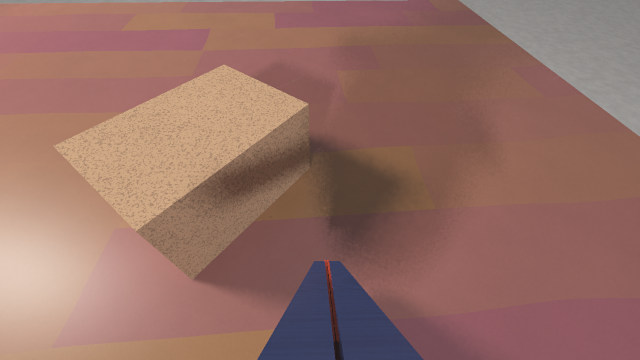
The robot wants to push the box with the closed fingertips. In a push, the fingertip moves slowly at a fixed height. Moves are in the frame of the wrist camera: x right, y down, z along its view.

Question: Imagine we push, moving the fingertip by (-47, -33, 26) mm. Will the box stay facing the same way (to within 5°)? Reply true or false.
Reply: true

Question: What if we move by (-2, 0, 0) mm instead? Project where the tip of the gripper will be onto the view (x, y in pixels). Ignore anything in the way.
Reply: (322, 268)

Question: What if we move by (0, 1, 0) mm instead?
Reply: (326, 272)

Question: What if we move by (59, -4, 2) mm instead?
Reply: (471, 256)

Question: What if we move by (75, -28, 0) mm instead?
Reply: (512, 198)

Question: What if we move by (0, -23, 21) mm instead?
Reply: (325, 206)

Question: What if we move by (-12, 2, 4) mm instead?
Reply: (298, 270)
